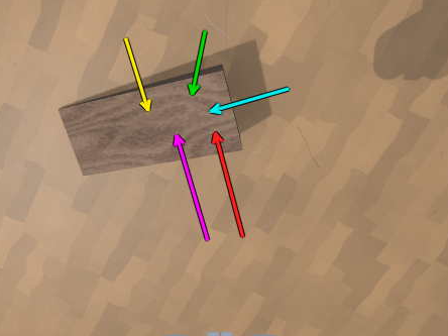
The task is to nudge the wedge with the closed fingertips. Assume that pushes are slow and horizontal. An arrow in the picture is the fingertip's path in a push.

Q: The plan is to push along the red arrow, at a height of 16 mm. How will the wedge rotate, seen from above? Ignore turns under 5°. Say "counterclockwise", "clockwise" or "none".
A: counterclockwise
